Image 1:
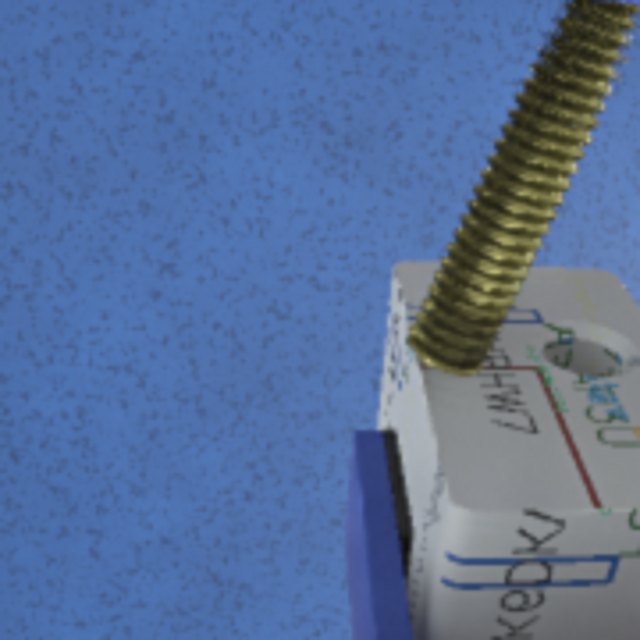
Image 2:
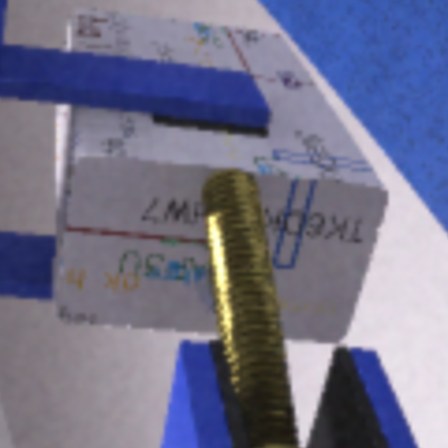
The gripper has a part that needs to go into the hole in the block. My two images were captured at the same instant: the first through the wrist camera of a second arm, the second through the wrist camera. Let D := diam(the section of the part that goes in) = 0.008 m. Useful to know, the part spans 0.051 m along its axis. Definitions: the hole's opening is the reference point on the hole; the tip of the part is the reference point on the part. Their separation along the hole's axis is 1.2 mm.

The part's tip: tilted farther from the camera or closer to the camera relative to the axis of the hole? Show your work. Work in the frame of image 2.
Tip at (229, 187)
30 mm back along its center line: (254, 367)
If it were straight, that would be at (271, 310)
The difference has a component of 56.5 px farther from the camera
At about 7.03 px/mm, that's 56.5 / 7.03 = 8.0 mm
Its back end leans asin(8.0 / 30) = 15° that way, so its tip points closer to the camera
Answer: Closer
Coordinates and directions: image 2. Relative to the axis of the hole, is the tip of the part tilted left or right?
Right
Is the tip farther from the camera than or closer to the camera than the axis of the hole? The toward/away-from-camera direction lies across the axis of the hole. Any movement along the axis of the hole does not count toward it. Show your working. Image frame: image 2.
Image 2: tip at (229, 187), hole at (235, 282)
Image 1: tip at (443, 354), hole at (585, 347)
Let g be the gap along the axis, d the offset away from image 2's camera, and s the offset to the right in image 2
s ≈ 3.3 mm
In image 2 it looks -12.6 mm out along the axis: 0.56 g + 0.83 d - 0.02 s = -12.6
In image 1 it looks -3.5 mm out along the axis: 0.89 g + 0.35 d + 0.3 s = -3.5
Solving: g = 1.2 mm, d = -15.9 mm
Answer: Closer
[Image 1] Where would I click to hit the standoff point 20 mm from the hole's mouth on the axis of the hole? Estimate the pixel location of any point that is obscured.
(622, 160)
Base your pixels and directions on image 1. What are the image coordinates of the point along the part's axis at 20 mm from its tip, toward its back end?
(532, 163)
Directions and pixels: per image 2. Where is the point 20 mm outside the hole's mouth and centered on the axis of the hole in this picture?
(258, 365)
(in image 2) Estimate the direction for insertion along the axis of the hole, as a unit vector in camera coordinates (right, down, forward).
[-0.03, -0.50, 0.87]
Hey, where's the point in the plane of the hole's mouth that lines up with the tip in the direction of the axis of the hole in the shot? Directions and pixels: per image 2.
(228, 183)
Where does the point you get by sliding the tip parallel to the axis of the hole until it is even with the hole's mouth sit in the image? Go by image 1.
(441, 365)
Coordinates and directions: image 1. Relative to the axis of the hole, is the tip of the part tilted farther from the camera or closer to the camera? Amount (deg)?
6 degrees closer
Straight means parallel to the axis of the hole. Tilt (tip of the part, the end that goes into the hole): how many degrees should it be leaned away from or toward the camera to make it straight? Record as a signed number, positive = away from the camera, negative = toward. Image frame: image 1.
6°
